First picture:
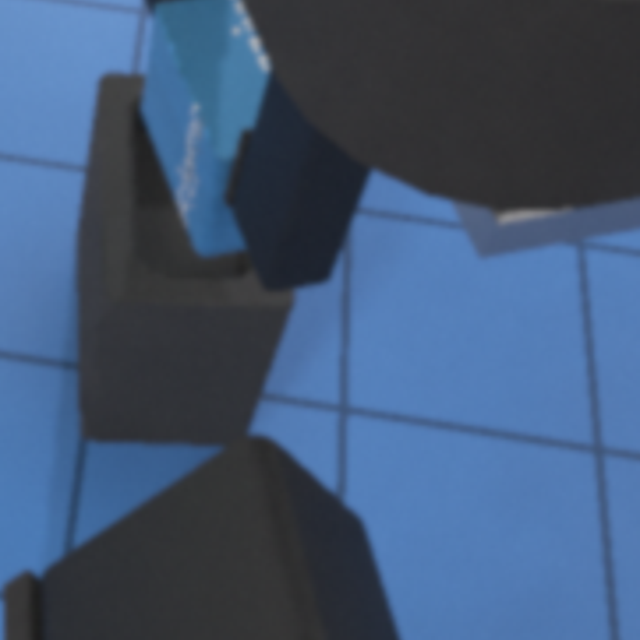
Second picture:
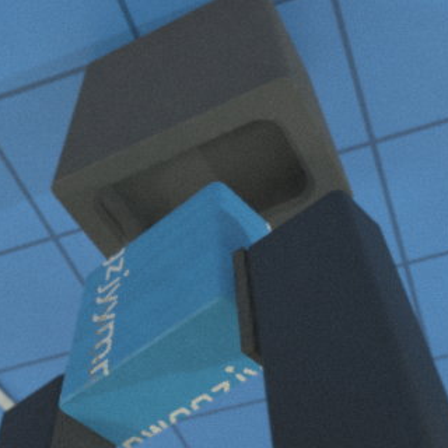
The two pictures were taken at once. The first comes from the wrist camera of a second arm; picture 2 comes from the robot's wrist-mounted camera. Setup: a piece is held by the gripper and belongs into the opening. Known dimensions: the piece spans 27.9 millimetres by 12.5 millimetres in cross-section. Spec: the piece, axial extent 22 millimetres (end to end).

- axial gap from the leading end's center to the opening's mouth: 9.7 mm
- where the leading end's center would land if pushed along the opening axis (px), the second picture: (176, 211)
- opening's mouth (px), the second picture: (203, 195)
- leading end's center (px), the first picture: (209, 171)
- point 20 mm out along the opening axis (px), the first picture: (212, 95)
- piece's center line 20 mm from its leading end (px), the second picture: (171, 368)
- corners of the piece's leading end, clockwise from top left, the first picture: (138, 105), (220, 90), (285, 242), (198, 259)
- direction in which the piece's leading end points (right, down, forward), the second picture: [0.00, -0.47, 0.88]
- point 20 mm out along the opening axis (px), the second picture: (207, 290)

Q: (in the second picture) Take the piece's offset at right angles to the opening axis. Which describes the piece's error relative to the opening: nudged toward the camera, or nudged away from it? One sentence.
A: It's nudged away from the camera.

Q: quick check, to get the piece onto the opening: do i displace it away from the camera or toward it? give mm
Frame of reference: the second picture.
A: toward the camera, 3.2 mm
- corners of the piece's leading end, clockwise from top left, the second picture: (81, 278), (217, 176), (274, 228), (139, 321)
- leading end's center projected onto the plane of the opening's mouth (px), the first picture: (199, 211)
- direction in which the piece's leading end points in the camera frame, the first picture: [-0.01, 0.62, 0.78]
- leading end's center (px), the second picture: (175, 254)

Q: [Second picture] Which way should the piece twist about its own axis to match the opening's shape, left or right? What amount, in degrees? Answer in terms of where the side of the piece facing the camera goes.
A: right, 15 degrees

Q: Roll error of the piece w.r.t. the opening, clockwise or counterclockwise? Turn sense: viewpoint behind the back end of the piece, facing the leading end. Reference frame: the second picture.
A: counterclockwise
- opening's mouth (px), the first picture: (192, 182)

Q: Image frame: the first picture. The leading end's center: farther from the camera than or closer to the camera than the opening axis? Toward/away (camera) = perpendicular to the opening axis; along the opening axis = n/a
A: closer

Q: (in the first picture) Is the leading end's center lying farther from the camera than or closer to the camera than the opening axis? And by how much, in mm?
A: closer, 5.1 mm

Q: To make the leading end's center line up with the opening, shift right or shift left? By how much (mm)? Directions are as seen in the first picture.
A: left, 2.1 mm

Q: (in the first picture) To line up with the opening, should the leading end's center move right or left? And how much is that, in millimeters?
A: left, 2.1 mm
